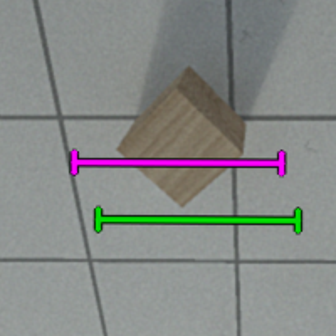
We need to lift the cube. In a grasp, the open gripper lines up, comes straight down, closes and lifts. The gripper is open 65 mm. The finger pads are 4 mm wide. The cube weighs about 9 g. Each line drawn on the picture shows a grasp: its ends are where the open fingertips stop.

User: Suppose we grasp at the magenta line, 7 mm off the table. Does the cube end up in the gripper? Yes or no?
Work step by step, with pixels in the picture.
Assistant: Open fingertips: [74, 162] and [281, 163]
Way in: clear.
The fingers overlap it by 17 mm from their tips.
They meet a corner or a slope.
That's too steep for friction to hold.
Answer: No
